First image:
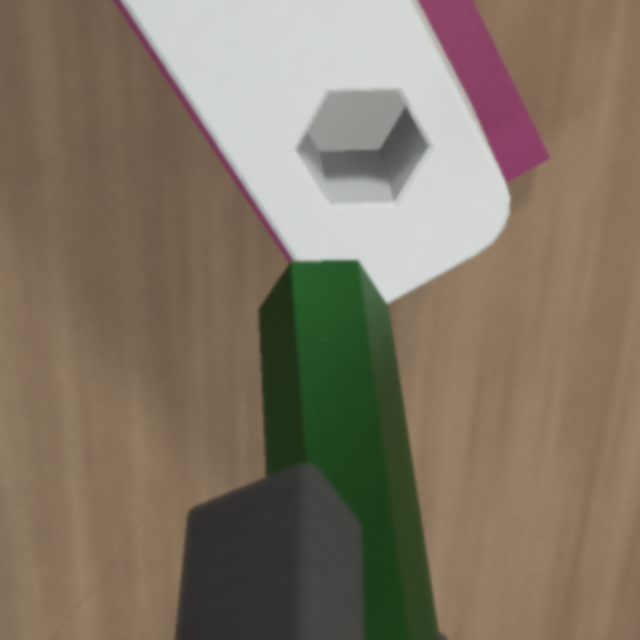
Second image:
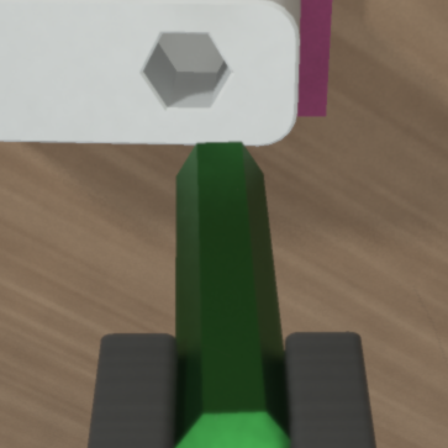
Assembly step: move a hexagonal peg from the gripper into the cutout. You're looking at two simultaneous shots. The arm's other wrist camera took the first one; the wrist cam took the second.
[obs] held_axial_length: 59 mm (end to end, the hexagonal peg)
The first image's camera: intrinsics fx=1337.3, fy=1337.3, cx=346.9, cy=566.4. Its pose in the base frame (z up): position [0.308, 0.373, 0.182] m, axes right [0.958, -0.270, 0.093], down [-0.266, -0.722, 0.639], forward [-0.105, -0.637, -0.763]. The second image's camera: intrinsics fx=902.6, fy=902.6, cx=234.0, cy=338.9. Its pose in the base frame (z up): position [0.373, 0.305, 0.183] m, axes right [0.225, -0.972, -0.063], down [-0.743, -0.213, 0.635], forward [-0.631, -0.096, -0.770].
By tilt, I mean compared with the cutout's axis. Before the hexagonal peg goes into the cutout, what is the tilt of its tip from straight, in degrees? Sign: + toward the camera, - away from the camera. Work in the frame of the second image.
+3°
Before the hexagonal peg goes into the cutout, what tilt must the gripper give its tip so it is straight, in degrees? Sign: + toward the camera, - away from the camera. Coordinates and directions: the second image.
-3°
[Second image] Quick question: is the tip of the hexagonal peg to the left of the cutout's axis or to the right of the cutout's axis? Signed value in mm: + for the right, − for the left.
+9.0
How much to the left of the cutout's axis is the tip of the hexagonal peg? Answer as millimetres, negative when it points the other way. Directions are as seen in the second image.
-9.0
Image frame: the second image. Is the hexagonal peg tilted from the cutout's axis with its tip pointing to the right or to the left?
Left
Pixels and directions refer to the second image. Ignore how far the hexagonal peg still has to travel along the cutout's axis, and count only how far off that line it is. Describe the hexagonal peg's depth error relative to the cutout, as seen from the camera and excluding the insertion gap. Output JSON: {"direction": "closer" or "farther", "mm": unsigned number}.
{"direction": "farther", "mm": 9.1}
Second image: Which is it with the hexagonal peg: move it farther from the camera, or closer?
Move it closer to the camera, 9.1 mm.
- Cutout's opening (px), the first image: (363, 150)
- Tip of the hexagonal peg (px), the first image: (323, 308)
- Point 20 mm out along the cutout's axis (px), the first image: (382, 226)
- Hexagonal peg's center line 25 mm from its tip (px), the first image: (338, 458)
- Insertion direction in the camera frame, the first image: [-0.09, -0.64, 0.76]
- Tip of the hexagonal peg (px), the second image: (219, 174)
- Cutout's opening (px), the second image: (186, 72)
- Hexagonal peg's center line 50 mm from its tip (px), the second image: (231, 393)
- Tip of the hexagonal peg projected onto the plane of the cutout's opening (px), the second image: (226, 130)
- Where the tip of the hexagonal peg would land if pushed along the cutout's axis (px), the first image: (313, 241)
